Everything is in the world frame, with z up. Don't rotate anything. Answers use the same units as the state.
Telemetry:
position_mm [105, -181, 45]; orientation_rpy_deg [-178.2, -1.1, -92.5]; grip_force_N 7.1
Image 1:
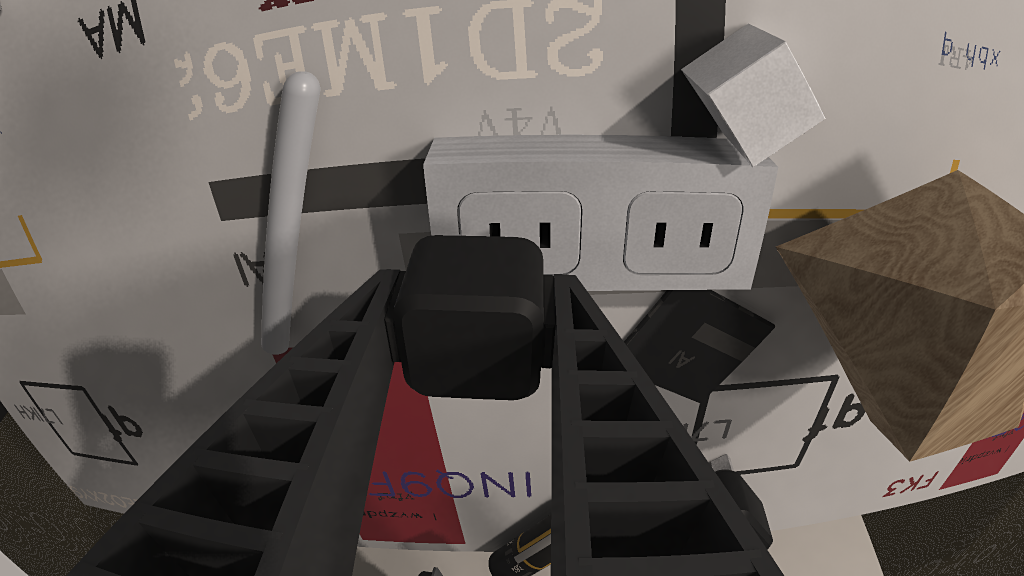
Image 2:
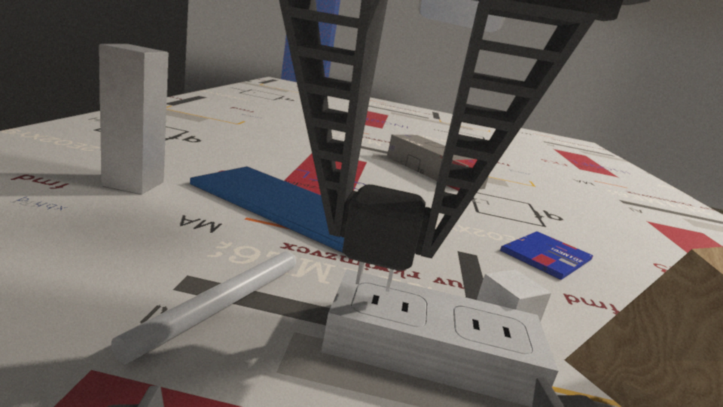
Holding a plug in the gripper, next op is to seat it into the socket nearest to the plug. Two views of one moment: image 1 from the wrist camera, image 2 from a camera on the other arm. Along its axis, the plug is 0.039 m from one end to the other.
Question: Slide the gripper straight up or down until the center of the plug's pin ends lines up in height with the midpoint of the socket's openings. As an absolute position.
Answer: [105, -181, 39]
